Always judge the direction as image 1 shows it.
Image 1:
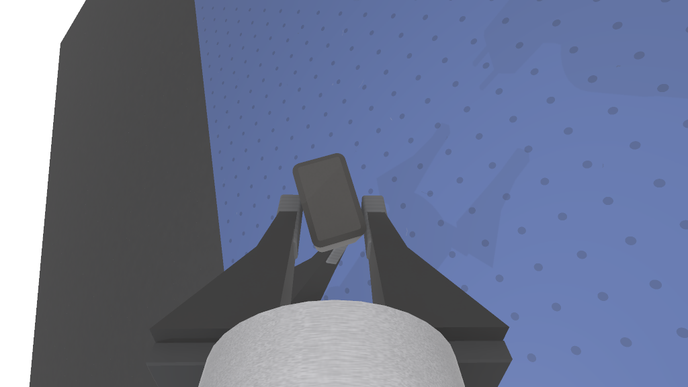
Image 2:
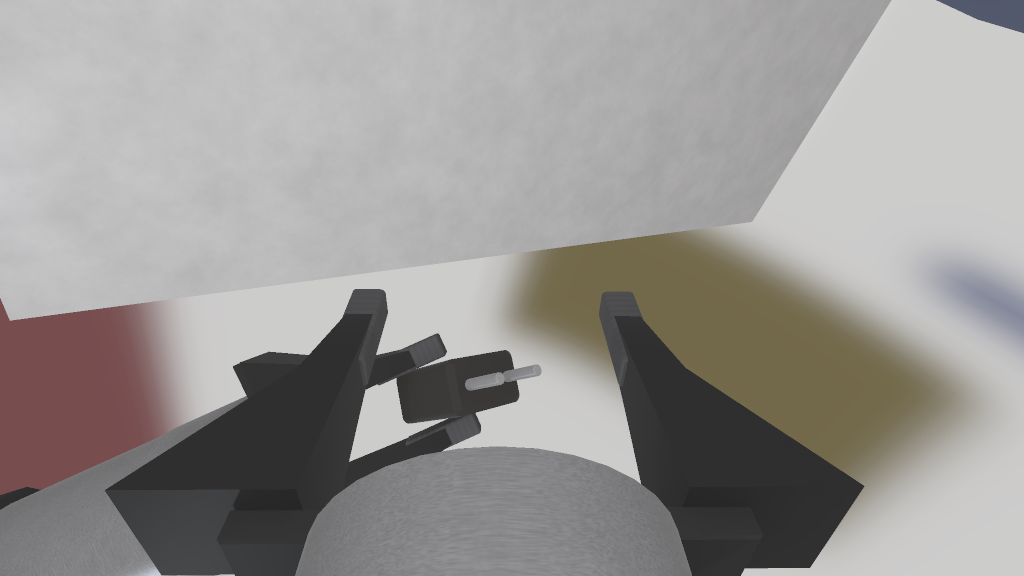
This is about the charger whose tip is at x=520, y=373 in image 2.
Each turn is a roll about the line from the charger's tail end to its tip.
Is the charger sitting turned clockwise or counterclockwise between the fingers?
counterclockwise
